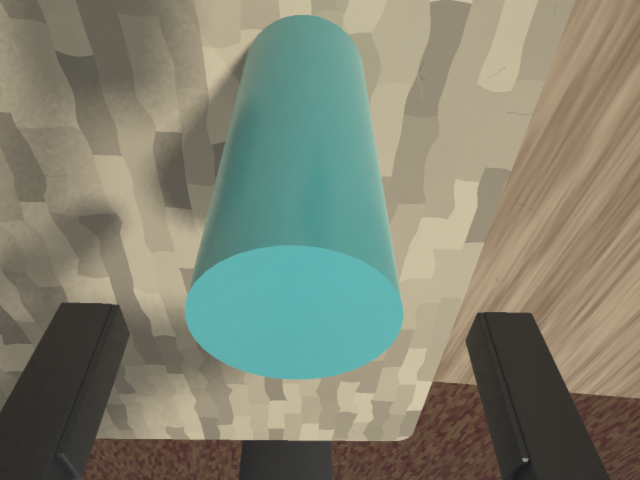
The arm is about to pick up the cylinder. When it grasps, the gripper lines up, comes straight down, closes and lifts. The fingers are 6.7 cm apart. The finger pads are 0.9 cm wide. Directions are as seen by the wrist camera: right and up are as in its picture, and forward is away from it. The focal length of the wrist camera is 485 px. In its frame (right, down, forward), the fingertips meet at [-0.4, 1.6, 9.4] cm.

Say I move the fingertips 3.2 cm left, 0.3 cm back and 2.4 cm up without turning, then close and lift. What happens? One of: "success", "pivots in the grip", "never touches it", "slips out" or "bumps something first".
bumps something first
